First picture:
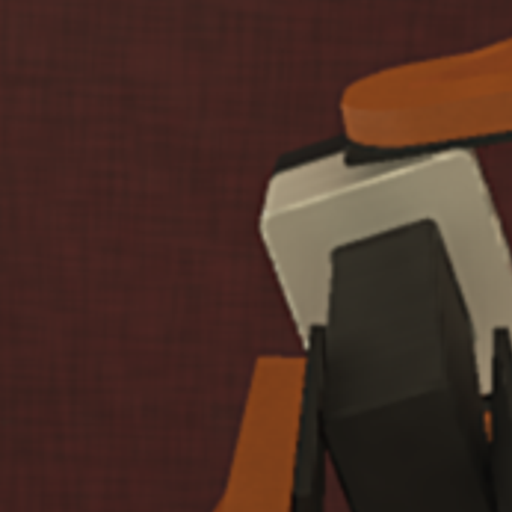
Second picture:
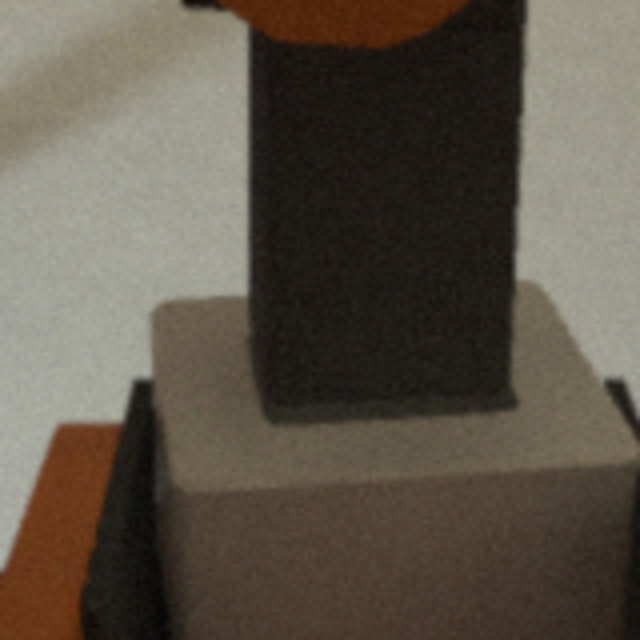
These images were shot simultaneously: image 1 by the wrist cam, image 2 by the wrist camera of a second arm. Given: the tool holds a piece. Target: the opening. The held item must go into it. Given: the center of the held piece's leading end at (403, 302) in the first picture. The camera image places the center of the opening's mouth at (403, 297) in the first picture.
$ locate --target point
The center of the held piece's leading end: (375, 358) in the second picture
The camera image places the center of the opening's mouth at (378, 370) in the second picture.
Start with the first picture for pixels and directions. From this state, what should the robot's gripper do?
It's lined up and straight, so push it straight in.
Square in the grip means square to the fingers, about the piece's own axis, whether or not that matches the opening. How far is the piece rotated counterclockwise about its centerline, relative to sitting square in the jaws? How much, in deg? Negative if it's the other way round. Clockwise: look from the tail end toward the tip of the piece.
20
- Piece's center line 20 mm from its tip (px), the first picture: (406, 384)
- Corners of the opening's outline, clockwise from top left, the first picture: (325, 250), (434, 214), (480, 345), (373, 378)
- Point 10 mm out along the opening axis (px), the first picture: (405, 335)
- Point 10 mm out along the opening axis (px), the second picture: (381, 232)
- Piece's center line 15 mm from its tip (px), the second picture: (379, 148)
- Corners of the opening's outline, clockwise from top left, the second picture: (243, 332), (478, 319), (524, 411), (265, 428)
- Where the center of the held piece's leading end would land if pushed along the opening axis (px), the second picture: (375, 369)
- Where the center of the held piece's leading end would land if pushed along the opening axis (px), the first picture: (403, 299)
